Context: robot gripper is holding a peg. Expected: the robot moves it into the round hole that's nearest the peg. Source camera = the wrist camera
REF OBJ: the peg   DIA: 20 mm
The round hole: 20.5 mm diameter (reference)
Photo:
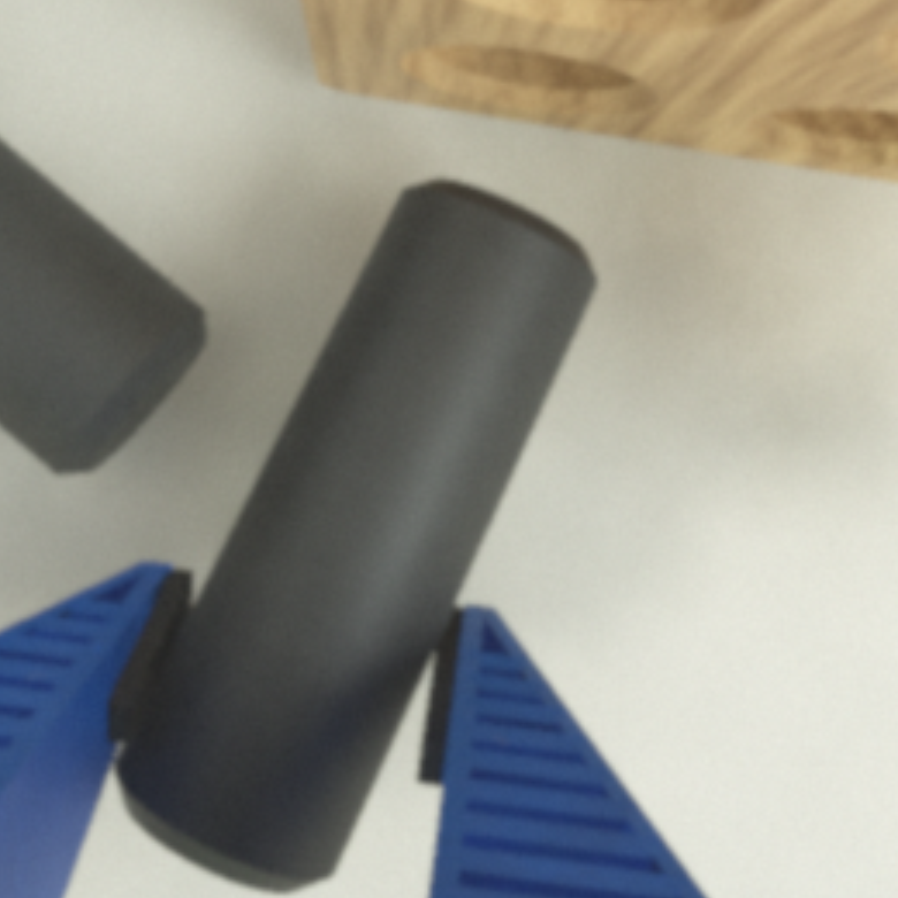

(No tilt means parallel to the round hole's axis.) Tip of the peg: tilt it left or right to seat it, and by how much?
Left by 17°
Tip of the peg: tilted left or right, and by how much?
Right by 17°
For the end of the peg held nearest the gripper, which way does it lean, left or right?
left
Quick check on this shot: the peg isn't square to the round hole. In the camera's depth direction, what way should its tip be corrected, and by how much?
Toward the camera, 6°
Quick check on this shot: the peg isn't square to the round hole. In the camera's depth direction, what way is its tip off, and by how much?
Away from the camera, 6°
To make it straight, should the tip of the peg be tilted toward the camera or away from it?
The tip should be tilted 6° toward the camera.
